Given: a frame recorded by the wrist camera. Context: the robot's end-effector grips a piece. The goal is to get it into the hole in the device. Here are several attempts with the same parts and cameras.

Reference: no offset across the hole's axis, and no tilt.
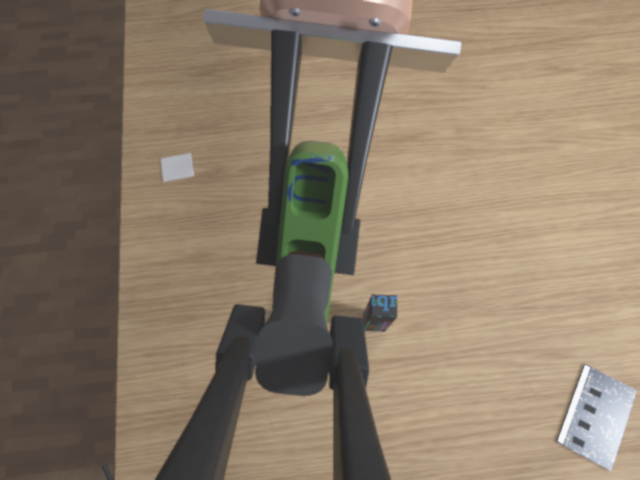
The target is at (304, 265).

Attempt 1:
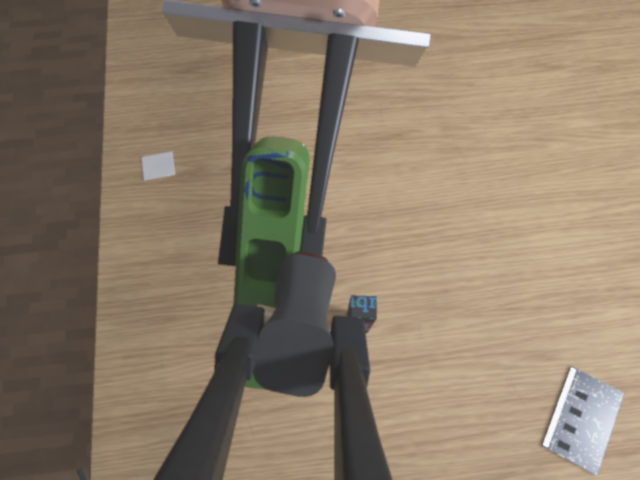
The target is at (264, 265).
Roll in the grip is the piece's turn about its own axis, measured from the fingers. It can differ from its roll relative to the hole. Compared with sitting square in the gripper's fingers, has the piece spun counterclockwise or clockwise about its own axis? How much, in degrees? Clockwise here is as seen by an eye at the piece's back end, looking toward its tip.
Clockwise, 5°

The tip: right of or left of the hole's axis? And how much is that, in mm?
Right, 16.9 mm

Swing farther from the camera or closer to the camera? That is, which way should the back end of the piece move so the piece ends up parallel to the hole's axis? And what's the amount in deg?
0°

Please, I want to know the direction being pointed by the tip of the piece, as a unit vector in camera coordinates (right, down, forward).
[0.05, -0.36, 0.93]

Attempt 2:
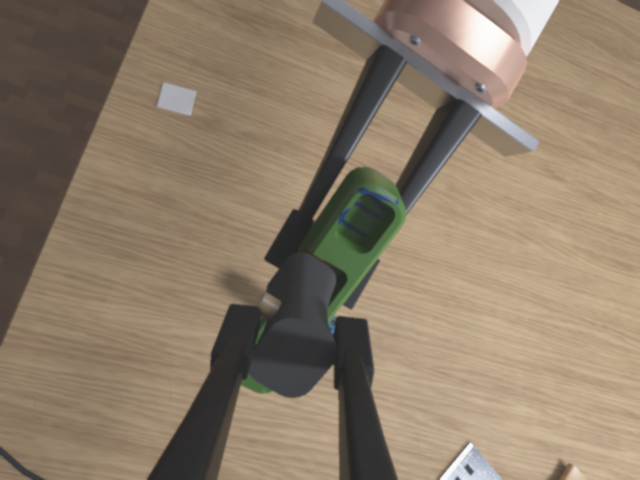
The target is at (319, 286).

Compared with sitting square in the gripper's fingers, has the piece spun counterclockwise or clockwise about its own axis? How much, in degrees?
Clockwise, 29°

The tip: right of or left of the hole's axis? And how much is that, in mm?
Left, 7.2 mm

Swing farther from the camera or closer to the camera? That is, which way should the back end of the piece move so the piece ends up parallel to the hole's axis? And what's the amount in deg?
Farther, 2°

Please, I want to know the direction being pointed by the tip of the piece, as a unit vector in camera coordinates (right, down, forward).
[0.02, -0.37, 0.93]
